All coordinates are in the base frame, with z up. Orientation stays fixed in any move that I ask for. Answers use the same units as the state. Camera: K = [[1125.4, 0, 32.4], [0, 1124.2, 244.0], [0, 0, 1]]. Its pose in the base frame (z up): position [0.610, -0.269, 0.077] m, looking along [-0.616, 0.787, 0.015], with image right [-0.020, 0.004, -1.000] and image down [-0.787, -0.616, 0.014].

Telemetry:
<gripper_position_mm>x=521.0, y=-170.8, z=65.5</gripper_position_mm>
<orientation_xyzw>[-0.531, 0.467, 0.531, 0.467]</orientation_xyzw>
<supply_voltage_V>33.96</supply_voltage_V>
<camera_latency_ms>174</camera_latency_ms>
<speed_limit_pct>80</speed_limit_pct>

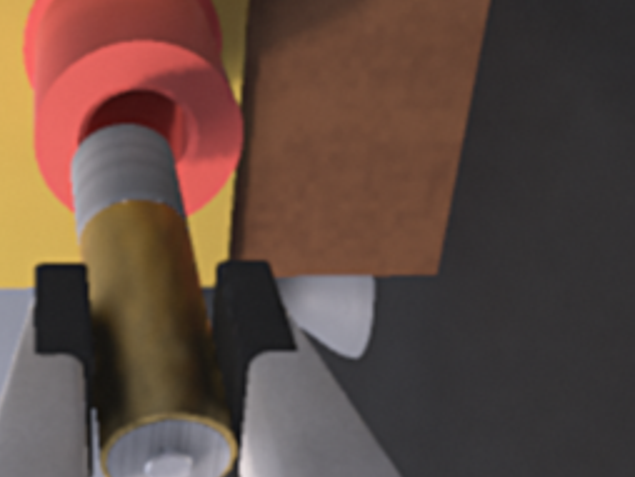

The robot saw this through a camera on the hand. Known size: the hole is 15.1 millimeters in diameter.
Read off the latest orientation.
[-0.531, 0.467, 0.531, 0.467]

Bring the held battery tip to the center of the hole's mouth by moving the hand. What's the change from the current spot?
x=-1.1, y=8.1, z=-2.7

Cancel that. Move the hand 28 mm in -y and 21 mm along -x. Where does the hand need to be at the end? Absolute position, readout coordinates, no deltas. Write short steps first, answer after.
Now at x=521.0, y=-170.8, z=65.5
Move by x=-21.0, y=-28.0, z=0.0
x: 521.0 - 21.0 = 500.0
y: -170.8 - 28.0 = -198.8
z: 65.5 + 0.0 = 65.5
Answer: x=500.0, y=-198.8, z=65.5
